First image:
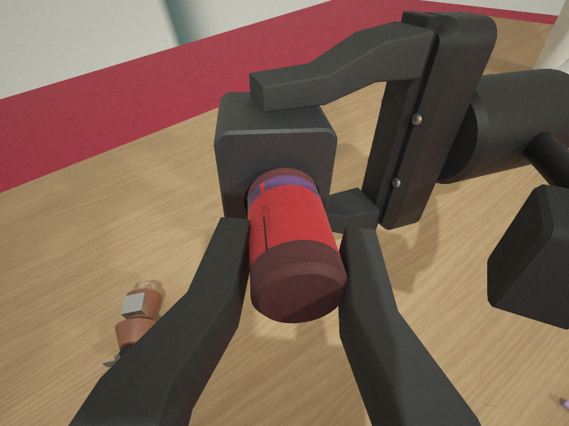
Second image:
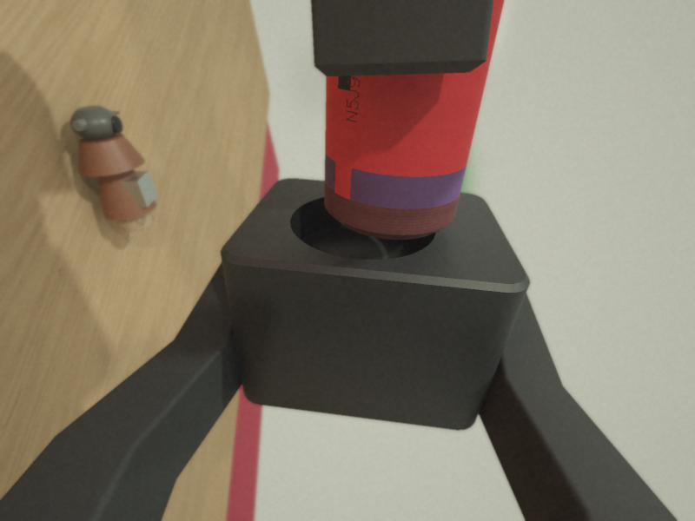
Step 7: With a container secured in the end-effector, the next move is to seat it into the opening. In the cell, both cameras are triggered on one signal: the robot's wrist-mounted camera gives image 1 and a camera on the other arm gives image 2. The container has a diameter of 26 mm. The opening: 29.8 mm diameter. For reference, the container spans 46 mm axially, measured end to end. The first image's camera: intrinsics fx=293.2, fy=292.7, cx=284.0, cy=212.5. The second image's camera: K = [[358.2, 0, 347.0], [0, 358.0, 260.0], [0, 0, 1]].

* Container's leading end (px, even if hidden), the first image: (282, 194)
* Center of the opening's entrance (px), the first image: (282, 201)
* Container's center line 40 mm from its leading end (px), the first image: (298, 282)
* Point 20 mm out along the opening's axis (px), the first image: (289, 237)
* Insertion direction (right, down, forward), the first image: [-0.12, -0.64, 0.76]
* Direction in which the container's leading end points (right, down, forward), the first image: [-0.11, -0.64, 0.76]
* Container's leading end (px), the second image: (387, 213)
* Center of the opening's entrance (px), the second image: (362, 221)
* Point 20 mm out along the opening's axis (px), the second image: (370, 119)
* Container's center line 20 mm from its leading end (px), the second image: (400, 108)
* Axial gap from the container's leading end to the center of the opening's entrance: 2.1 mm
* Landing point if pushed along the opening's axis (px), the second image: (386, 222)
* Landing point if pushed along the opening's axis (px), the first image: (281, 191)
